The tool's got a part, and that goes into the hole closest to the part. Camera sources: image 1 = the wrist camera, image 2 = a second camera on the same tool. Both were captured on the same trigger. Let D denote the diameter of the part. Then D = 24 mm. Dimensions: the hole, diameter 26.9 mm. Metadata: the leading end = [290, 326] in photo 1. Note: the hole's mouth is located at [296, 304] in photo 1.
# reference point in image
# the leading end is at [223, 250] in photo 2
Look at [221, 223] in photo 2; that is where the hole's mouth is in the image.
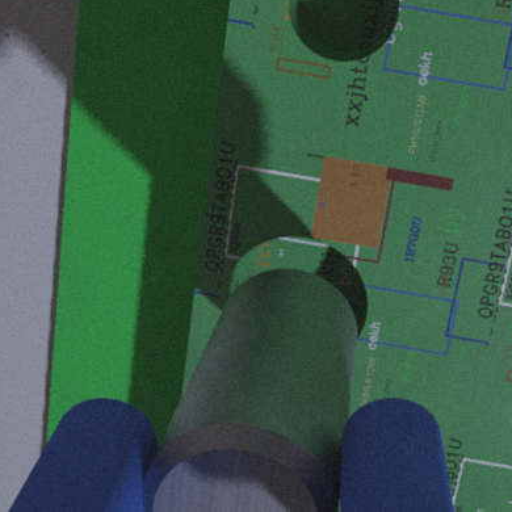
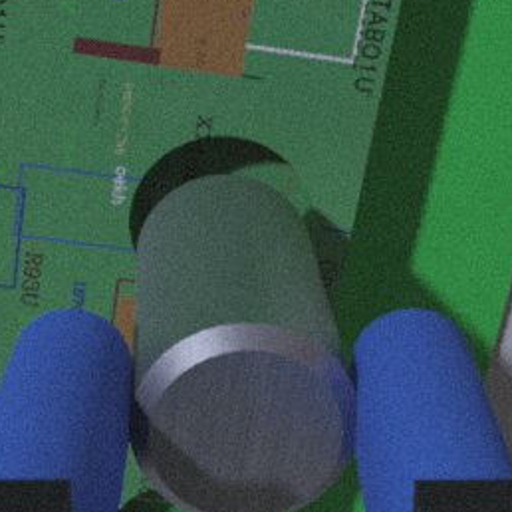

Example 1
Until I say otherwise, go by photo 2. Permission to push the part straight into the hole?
Yes. It's lined up and straight, so guide it straight in.
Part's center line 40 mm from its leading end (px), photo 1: [247, 477]
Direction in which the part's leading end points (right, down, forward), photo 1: [0.06, -0.27, 0.96]
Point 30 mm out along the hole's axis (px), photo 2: [229, 317]
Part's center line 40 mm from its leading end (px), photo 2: [241, 397]
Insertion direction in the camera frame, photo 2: [-0.05, -0.38, 0.93]
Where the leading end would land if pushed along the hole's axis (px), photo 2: [221, 224]
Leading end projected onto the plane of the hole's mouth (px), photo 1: [296, 303]
